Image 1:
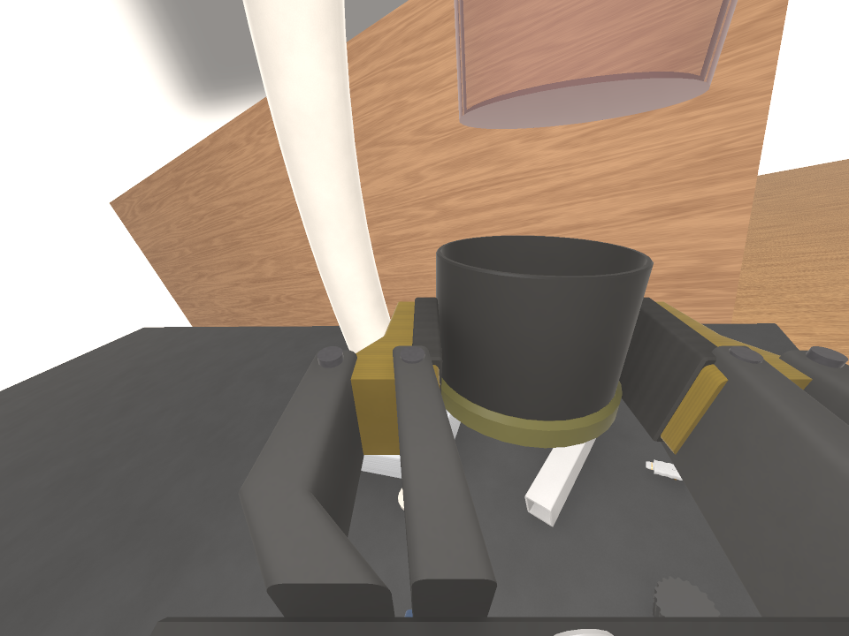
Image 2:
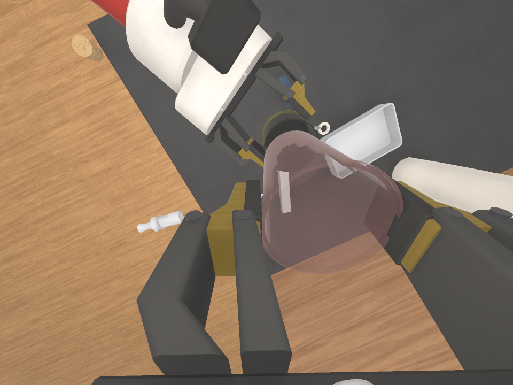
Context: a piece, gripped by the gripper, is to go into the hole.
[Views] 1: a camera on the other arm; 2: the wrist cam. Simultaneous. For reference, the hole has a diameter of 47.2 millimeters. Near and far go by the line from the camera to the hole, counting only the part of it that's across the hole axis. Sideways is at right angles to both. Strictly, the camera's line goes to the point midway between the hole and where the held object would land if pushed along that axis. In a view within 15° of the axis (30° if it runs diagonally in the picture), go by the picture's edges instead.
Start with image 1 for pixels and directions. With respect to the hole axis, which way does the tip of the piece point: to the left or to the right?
Right
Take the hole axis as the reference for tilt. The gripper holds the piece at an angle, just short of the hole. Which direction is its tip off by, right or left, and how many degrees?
Right, 1.8 degrees
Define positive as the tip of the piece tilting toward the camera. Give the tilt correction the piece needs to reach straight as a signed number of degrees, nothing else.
1.7
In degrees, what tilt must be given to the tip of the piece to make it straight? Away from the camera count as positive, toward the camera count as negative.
-1.7°
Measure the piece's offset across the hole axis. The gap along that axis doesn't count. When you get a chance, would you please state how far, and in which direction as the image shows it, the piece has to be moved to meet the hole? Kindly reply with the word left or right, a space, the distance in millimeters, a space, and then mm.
left 2.9 mm
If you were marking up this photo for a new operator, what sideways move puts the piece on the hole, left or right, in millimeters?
Left, 2.9 mm
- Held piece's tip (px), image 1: (567, 111)
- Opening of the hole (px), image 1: (534, 250)
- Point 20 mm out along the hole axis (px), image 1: (545, 161)
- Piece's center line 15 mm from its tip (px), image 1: (578, 16)
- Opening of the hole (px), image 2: (291, 147)
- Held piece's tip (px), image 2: (293, 160)
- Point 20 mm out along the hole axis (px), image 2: (294, 154)
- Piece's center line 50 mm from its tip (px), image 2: (309, 191)
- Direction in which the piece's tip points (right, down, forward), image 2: [0.00, -0.48, 0.88]
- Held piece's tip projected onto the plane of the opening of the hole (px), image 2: (288, 148)
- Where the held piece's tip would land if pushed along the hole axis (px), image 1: (546, 250)
